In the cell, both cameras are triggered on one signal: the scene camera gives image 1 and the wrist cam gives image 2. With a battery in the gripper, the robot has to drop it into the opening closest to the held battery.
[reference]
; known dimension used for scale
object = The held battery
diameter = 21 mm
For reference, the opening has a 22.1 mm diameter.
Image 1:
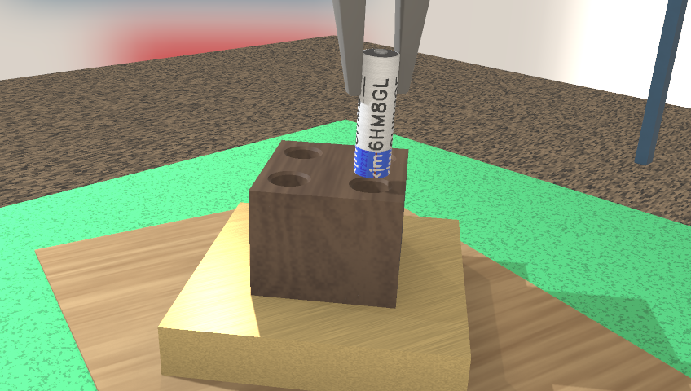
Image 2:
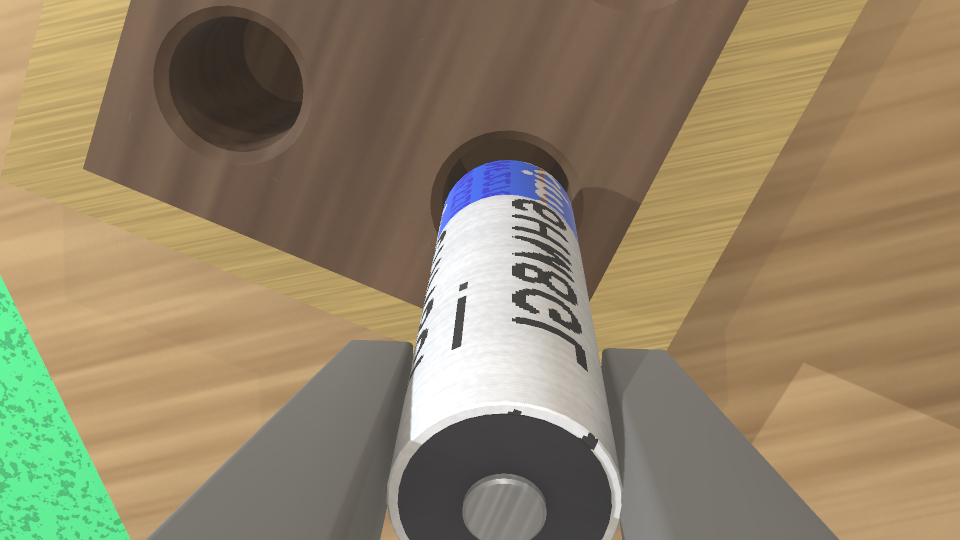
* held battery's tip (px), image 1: (371, 171)
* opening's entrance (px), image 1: (370, 184)
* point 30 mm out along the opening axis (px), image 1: (373, 136)
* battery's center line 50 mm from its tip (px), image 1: (378, 88)
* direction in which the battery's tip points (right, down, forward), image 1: [-0.05, 0.91, 0.42]
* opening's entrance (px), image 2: (506, 206)
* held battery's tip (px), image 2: (507, 222)
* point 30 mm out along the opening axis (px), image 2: (504, 271)
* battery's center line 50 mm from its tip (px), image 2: (505, 387)
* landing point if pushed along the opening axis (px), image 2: (508, 206)
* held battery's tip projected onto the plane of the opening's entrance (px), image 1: (371, 184)
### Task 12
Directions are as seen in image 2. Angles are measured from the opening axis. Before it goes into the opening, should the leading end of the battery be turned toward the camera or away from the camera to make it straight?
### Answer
away
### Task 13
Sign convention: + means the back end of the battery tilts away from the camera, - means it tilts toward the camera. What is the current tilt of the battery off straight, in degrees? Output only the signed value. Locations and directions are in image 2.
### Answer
+2
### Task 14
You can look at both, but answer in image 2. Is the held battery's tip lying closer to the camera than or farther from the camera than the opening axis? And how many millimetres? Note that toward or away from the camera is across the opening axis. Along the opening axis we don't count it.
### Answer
0 mm
